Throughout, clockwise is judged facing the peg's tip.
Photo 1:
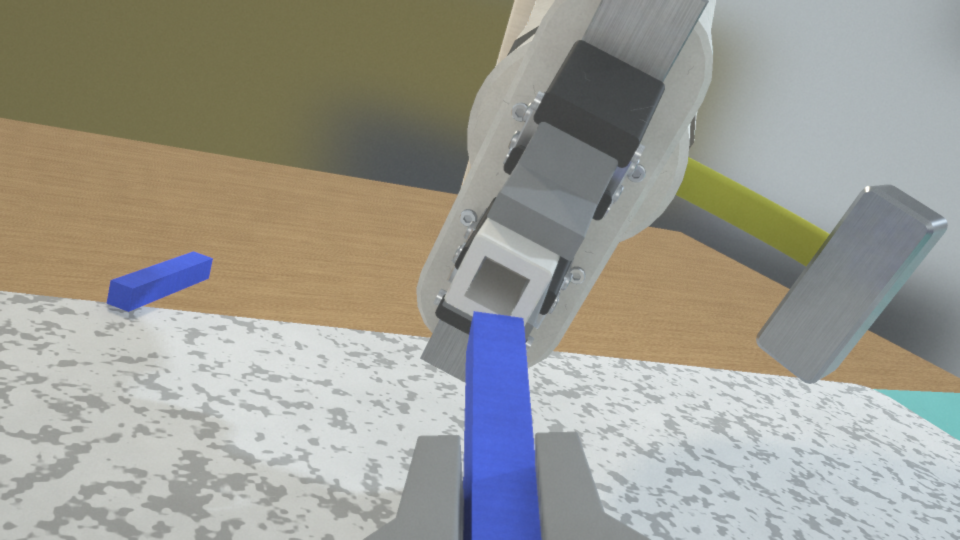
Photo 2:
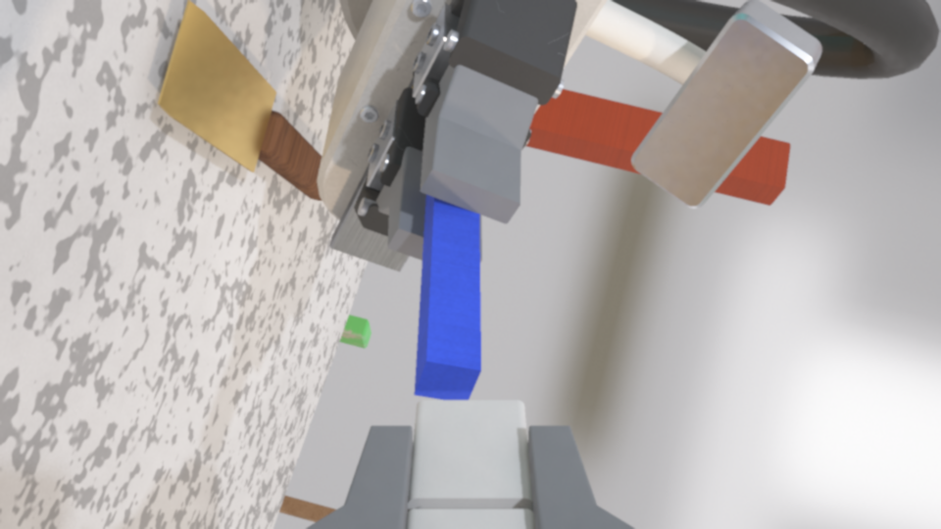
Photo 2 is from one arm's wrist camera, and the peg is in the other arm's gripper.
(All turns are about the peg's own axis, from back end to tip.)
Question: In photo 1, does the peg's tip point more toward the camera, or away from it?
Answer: Away
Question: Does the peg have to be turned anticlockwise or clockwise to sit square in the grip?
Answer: Clockwise
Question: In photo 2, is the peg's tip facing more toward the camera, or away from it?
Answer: Toward
